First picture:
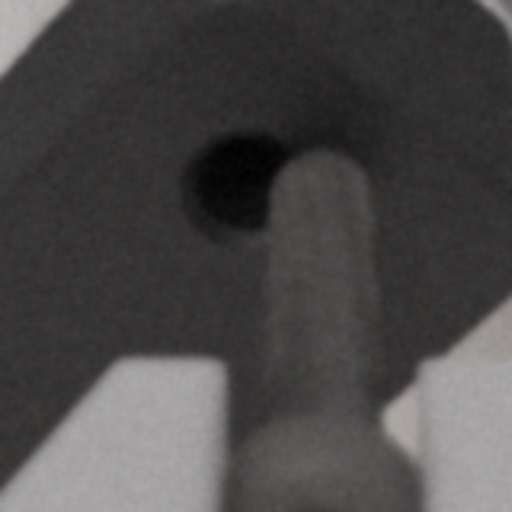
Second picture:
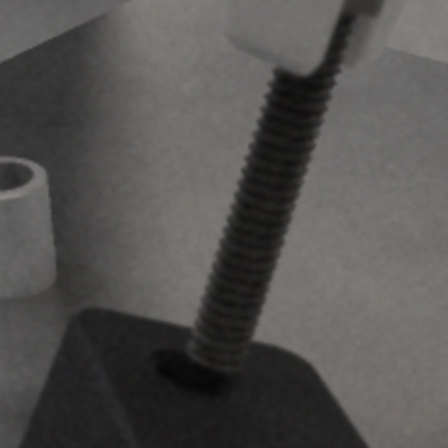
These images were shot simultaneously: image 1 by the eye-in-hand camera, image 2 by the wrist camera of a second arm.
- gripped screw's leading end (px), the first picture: [322, 195]
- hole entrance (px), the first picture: [248, 191]
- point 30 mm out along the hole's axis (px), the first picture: [223, 506]
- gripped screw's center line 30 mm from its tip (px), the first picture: [322, 449]
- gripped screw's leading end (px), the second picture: [214, 359]
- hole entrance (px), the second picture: [191, 373]
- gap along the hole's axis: 0 mm
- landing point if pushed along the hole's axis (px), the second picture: [212, 363]
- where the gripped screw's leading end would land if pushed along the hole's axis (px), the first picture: [322, 191]
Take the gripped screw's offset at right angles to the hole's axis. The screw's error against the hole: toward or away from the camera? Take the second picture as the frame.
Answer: Away
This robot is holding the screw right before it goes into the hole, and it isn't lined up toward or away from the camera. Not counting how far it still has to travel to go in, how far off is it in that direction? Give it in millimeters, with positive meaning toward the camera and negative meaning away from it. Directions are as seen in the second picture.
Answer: -4 mm
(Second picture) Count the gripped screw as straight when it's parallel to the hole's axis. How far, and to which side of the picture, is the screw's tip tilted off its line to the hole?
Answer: 6° to the right
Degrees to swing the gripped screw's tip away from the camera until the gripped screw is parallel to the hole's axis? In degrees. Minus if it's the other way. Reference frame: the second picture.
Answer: 3
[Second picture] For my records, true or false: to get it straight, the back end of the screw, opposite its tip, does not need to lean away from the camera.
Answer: True
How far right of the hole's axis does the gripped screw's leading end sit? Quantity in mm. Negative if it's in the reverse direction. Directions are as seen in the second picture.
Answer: 1
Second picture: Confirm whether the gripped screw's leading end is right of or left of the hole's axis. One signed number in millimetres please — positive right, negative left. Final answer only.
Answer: 1
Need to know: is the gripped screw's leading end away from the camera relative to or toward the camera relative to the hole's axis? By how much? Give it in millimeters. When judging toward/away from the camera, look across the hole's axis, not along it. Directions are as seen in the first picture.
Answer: 0 mm
